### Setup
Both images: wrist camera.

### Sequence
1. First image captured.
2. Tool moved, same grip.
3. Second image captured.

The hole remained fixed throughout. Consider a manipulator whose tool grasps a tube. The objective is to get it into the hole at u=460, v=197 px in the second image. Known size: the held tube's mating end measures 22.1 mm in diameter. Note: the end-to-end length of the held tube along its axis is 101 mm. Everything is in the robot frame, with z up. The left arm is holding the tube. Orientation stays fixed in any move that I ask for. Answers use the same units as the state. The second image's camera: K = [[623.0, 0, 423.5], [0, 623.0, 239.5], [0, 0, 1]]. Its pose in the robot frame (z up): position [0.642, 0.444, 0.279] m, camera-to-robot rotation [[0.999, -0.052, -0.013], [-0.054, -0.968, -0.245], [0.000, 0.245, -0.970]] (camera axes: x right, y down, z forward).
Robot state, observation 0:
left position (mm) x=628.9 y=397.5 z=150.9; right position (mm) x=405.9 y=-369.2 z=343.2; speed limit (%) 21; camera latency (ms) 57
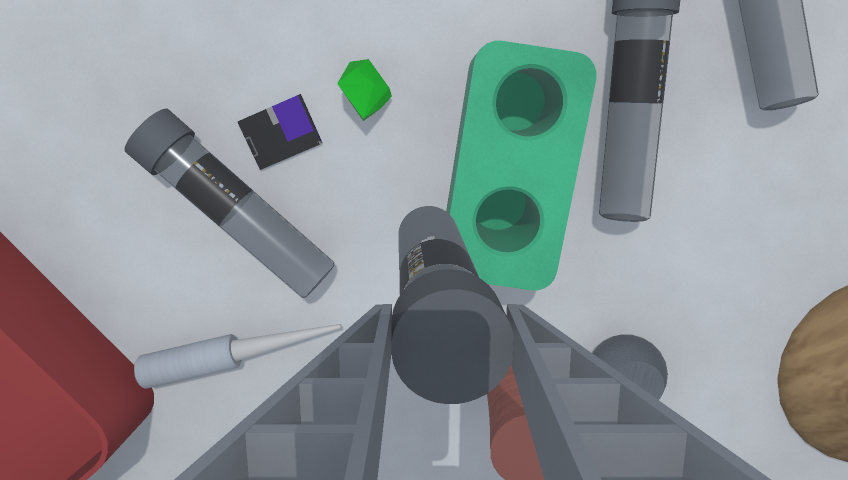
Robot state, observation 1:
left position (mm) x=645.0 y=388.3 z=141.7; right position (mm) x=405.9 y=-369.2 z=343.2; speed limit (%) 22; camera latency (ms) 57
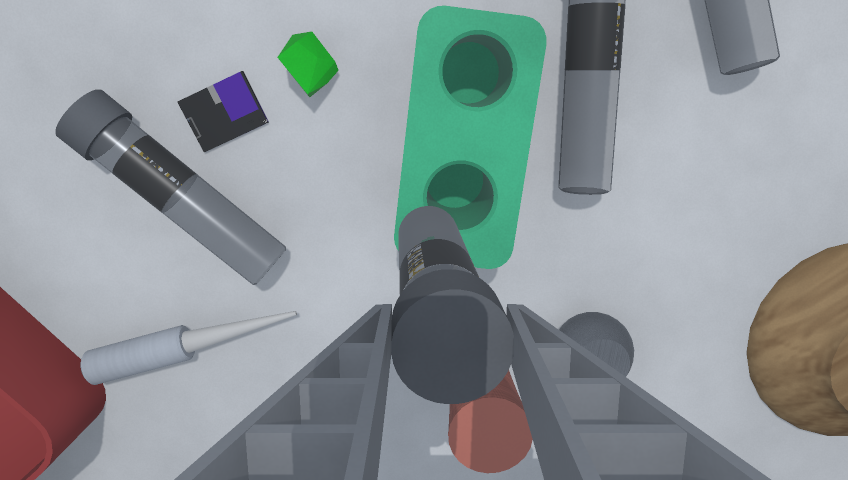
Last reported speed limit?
22%
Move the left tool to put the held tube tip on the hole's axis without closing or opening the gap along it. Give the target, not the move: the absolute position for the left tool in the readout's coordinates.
x=657.8 y=400.2 z=141.7
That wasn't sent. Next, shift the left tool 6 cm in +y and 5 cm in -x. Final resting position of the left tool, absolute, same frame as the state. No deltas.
x=595.0 y=448.3 z=141.7
